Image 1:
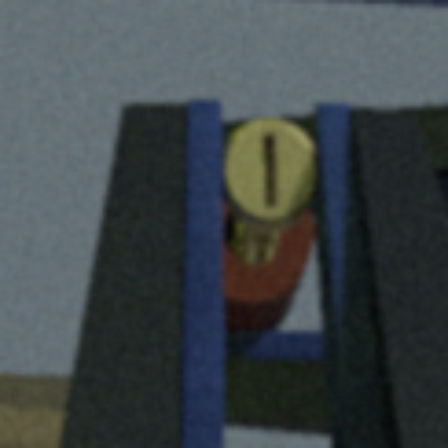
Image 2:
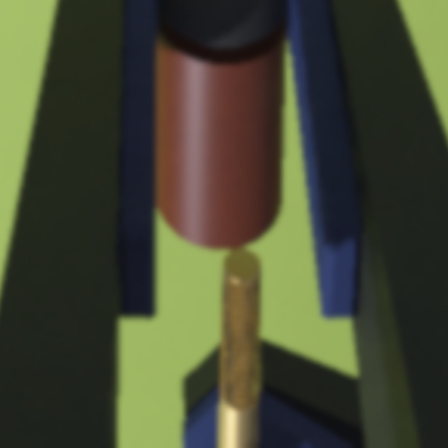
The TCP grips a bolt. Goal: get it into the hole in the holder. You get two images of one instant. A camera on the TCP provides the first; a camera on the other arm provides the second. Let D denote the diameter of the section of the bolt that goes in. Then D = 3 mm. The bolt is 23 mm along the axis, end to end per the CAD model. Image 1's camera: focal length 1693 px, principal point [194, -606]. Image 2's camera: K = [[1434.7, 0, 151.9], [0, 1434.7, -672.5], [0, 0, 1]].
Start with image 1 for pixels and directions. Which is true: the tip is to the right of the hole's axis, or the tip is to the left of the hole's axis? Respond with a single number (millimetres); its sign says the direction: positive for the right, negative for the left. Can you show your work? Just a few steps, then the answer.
Tip at [255, 242], hole at [250, 230]
Gap along the axis ≈ 6.3 mm
Pushed straight in, it lands at [251, 257]
Its miss has a component of 0.7 px to the right
Scale that way ≈ 13.81 px/mm
Offset = 0.7 / 13.81 = 0.1 mm
Final answer: 0.1

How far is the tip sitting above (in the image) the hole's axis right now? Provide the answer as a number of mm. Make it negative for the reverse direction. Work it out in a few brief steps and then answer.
Tip at [255, 242], hole at [250, 230]
Gap along the axis ≈ 6.3 mm
Pushed straight in, it lands at [251, 257]
Its miss has a component of 27.0 px toward the bottom of the picture
Scale that way ≈ 15.26 px/mm
Offset = 27.0 / 15.26 = 1.8 mm
Final answer: -1.8
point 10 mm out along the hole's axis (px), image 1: [255, 203]
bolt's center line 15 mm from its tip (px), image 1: [263, 199]
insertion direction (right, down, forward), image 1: [-0.01, 0.59, 0.81]
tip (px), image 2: [242, 264]
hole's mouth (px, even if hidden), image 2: [219, 194]
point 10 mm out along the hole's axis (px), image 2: [217, 303]
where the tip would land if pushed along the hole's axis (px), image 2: [243, 195]
